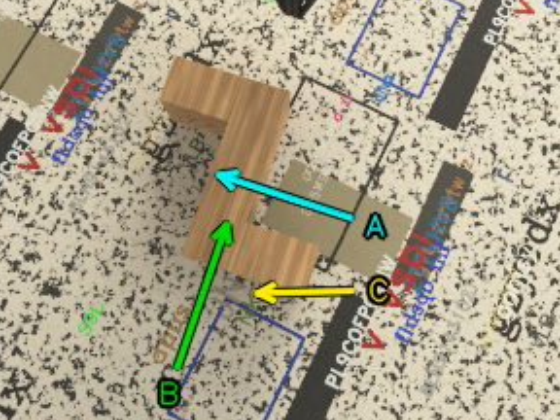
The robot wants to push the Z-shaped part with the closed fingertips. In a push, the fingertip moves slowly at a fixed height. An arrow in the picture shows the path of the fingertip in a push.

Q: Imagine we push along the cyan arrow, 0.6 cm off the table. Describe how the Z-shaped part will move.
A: It slides along with almost no turn.
